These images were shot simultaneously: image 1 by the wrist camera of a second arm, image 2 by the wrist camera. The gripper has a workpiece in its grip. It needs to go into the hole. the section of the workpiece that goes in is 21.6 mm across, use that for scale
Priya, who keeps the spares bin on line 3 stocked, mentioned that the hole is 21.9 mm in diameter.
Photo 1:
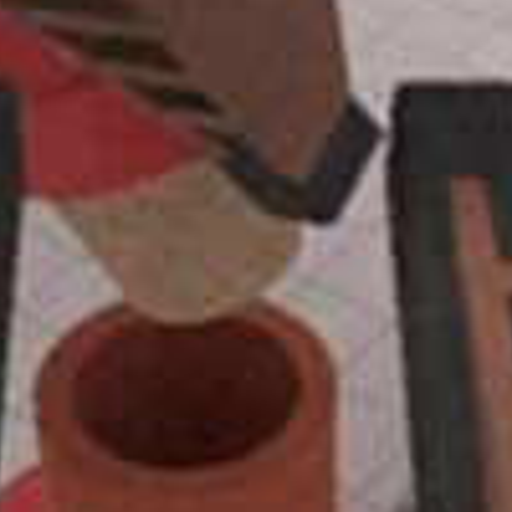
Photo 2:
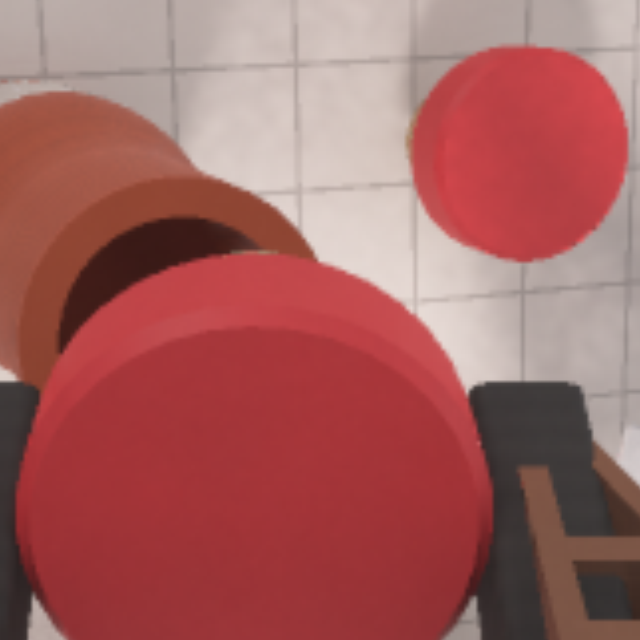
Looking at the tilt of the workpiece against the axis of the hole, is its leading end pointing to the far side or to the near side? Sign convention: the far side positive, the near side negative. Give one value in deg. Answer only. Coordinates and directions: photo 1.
-3
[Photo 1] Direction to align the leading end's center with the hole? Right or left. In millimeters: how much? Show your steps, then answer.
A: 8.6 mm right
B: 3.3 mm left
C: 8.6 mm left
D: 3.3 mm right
Leading end at (214, 257), hole at (185, 386)
Gap along the axis ≈ 15.4 mm
Pushed straight in, it lands at (220, 385)
Its miss has a component of 35.6 px right
Scale that way ≈ 10.68 px/mm
Offset = 35.6 / 10.68 = 3.3 mm
Answer: B
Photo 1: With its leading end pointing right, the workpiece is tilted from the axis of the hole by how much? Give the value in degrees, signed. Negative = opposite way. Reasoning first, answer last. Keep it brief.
Leading end at (214, 257)
10 mm back along its center line: (172, 170)
If it were straight, that would be at (209, 166)
The difference has a component of 37.2 px left
At about 11.67 px/mm, that's 37.2 / 11.67 = 3.2 mm
Its back end leans asin(3.2 / 10) = 19° that way, so its leading end points right
Answer: 19
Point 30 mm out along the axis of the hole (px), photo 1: (167, 124)
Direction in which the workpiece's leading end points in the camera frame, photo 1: [0.36, 0.78, 0.52]
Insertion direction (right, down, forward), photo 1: [0.04, 0.81, 0.59]
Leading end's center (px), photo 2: (254, 350)
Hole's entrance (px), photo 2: (180, 339)
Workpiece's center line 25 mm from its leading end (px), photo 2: (254, 500)
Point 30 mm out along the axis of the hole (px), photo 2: (274, 424)
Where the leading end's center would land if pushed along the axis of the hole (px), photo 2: (207, 314)
